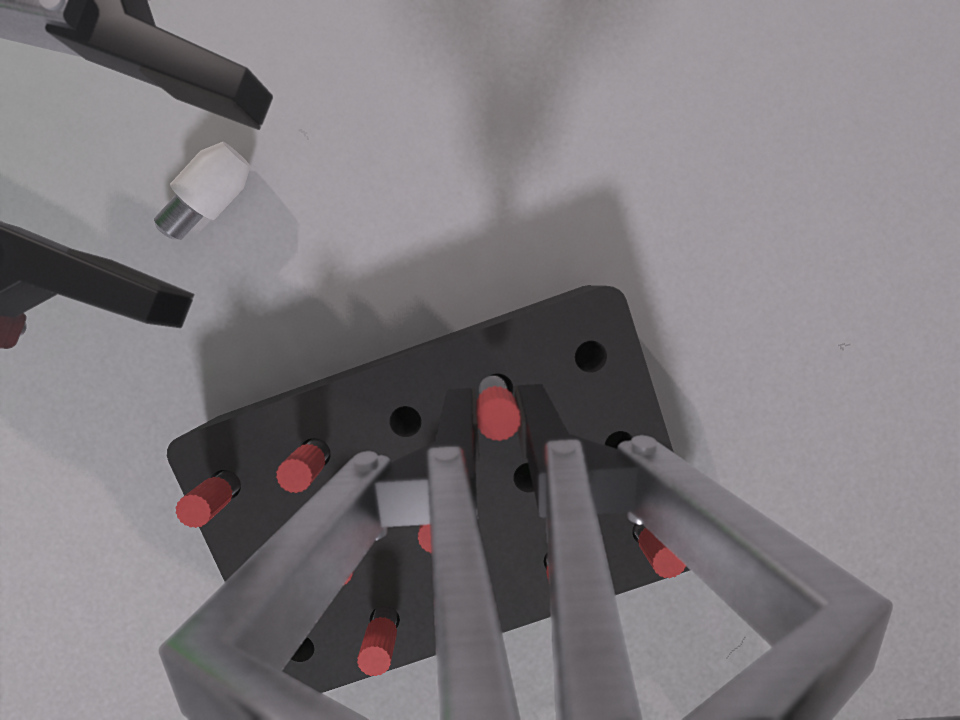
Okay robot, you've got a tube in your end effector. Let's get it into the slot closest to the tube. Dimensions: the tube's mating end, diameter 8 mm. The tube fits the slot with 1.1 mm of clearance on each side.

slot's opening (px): (497, 389)
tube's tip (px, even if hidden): (492, 388)
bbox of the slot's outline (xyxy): [481, 373, 513, 405]
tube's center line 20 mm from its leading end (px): (495, 404)
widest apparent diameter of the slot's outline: 32 px
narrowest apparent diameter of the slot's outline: 31 px
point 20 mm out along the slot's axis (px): (501, 404)

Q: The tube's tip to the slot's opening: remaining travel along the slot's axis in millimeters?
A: Unclear when looking along the axis: about 4 to 21 mm. A look from the side would settle it.
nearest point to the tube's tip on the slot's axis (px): (499, 397)
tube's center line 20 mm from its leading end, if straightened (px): (495, 404)
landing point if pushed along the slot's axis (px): (491, 381)

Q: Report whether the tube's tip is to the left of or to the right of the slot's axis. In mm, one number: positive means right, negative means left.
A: -2

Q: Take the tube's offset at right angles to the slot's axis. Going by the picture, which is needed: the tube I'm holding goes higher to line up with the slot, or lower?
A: lower

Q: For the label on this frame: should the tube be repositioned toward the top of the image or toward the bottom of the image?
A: Bottom

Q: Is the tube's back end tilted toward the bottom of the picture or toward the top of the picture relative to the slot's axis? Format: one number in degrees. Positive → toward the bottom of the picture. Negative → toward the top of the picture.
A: 0
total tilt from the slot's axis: 0 deg
